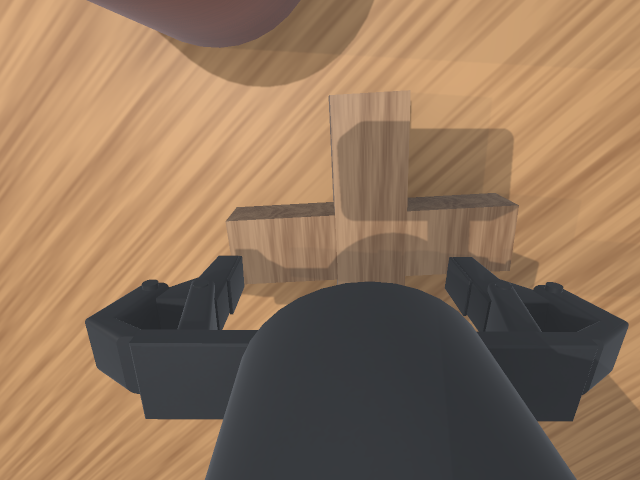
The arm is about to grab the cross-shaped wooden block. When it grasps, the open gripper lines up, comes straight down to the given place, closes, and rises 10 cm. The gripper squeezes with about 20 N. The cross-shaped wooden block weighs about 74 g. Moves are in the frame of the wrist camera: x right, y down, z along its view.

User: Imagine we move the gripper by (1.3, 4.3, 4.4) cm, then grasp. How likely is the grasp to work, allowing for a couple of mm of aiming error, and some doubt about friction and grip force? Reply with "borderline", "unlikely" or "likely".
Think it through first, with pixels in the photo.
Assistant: Open fingertips: (288, 349) and (442, 350)
Their height above the table: 0.9 cm
Way in: clear.
The fingers overlap it by 1.2 cm from their tips.
Width at the pads: 2.8 cm
Once gripped, the pads press on it head-on.
Weight: about 74 g
Center of mass: (368, 237), 5.8 cm horizontally from the middle of where it's gripped
The pads can hold that.
Answer: likely

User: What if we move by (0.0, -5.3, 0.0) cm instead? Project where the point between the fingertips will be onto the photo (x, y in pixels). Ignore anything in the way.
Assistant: (345, 132)

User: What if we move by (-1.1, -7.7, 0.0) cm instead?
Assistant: (315, 68)

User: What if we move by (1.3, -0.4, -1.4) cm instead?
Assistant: (385, 262)

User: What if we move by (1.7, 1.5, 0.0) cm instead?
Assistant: (389, 310)

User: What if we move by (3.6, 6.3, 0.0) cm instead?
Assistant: (439, 438)
